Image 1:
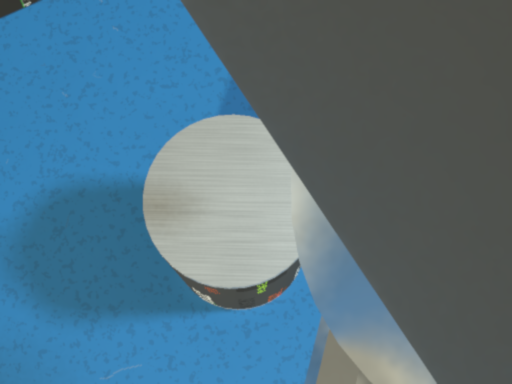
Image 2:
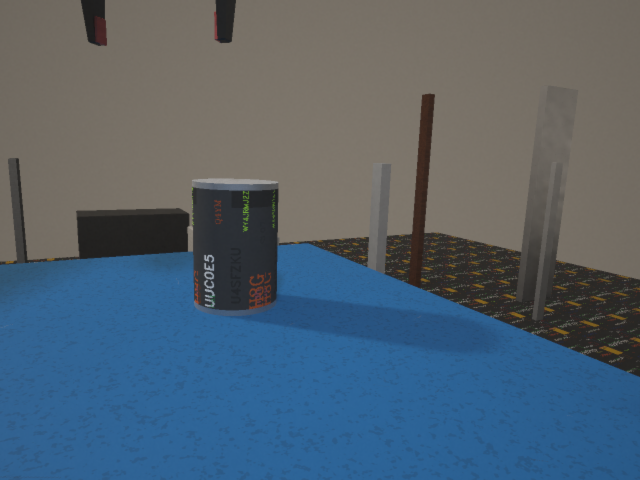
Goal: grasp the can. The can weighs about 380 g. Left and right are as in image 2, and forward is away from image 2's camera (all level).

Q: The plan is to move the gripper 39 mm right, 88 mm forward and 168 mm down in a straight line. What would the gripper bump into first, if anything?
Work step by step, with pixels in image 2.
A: Path of the gripper's tip: (158, 43) to (234, 247)
Height above the table: 211 mm to 43 mm
After 117 mm, a finger hits the can at (263, 182).
Answer: The can
